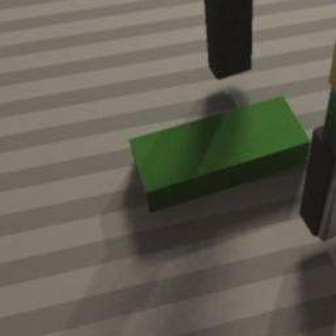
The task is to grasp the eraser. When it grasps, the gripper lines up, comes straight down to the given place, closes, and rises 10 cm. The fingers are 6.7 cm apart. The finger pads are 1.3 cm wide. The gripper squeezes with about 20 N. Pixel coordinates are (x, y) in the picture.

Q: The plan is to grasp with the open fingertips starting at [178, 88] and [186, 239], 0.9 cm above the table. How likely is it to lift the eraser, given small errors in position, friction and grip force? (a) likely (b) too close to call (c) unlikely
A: a
